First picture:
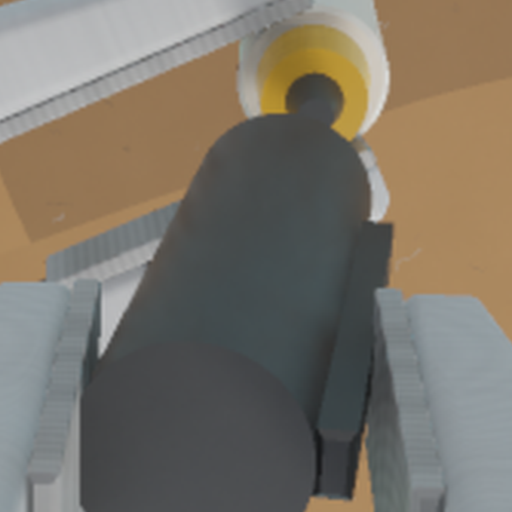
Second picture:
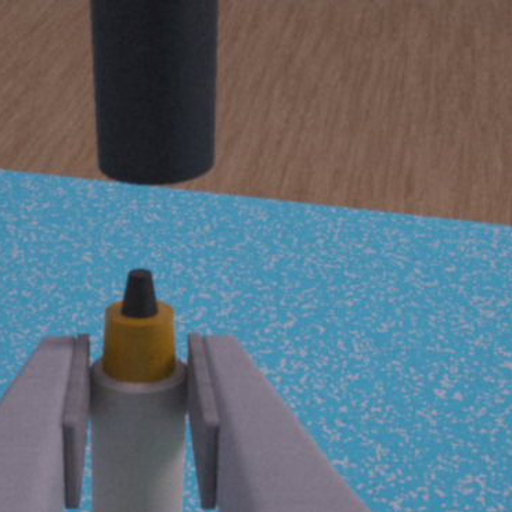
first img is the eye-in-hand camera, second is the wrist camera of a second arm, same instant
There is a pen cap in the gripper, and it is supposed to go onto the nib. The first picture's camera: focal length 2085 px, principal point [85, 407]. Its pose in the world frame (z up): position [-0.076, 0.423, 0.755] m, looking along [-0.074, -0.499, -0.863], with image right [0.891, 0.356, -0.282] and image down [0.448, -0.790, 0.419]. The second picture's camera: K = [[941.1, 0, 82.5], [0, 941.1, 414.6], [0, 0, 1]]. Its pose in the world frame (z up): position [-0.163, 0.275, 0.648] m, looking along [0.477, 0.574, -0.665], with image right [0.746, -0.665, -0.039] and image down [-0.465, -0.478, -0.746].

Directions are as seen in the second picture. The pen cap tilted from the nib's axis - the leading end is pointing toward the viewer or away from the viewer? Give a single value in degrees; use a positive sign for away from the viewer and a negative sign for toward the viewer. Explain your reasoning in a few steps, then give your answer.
Leading end at [155, 164]
10 mm back along its center line: [154, 86]
If it were straight, that would be at [157, 84]
The difference has a component of 1.4 px toward the viewer
At about 1.52 px/mm, that's 1.4 / 1.52 = 0.9 mm
Its back end leans asin(0.9 / 10) = 5° that way, so its leading end points away from the viewer
Final answer: 5

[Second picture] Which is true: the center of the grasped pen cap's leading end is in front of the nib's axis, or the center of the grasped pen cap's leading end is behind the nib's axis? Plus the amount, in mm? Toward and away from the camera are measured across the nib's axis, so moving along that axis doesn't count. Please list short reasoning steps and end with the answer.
The second picture: leading end at [155, 164], nib at [140, 272]
The first picture: leading end at [282, 199], nib at [315, 117]
Let g be the gap along the axis, d the offset away from the second picture's camera, and s the offset to the right in the second picture
s ≈ 1.9 mm
In the second picture it looks 13.9 mm out along the axis: 0.93 g + 0.36 d = 13.9
In the first picture it looks -3.3 mm across the axis (right is positive): 0.96 d + 0.27 s = -3.3
Solving: g = 16.5 mm, d = -4.0 mm
Final answer: 4.0 mm in front
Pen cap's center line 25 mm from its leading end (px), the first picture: [249, 291]
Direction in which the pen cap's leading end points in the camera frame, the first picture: [0.18, -0.37, 0.91]
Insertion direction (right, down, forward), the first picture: [0.08, -0.37, 0.93]
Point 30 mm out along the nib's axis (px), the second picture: [143, 49]
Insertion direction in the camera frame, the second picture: [0.02, 0.87, 0.49]
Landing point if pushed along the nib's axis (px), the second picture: [153, 283]
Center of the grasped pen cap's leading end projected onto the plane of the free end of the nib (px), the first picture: [282, 150]

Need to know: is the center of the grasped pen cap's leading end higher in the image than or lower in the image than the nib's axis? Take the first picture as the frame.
Lower

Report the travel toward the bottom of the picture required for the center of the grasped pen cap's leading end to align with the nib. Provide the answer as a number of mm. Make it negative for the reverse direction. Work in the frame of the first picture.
-3.2
